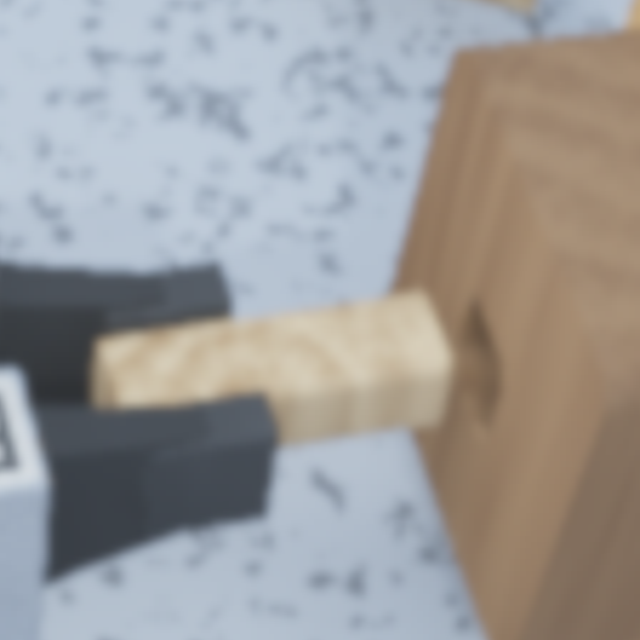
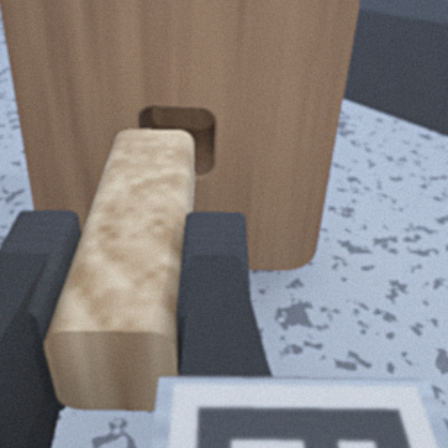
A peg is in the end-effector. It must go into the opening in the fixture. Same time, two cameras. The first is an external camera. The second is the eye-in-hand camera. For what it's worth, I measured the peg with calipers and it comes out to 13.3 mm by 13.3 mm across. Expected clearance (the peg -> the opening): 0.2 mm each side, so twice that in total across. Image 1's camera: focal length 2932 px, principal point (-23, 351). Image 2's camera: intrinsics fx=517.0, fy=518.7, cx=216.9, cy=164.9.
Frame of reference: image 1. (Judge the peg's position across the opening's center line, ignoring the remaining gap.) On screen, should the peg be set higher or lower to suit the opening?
lower
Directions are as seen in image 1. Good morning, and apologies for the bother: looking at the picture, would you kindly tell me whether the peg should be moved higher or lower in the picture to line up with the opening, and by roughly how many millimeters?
Lower, by 1.8 mm
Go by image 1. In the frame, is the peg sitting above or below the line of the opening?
Above
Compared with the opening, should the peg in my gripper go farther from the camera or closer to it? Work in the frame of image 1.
It should go closer to the camera.
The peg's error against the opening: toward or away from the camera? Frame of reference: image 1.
Away
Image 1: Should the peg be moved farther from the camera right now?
No
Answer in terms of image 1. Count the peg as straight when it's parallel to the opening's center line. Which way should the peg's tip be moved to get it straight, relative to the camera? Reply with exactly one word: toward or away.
away
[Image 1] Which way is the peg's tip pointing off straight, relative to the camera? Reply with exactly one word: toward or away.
toward
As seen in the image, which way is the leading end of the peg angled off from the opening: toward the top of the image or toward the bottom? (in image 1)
top
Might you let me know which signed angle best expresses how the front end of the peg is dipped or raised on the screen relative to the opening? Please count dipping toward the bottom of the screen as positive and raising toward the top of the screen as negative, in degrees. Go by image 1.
-2°
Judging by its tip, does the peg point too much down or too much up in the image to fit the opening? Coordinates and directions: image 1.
up
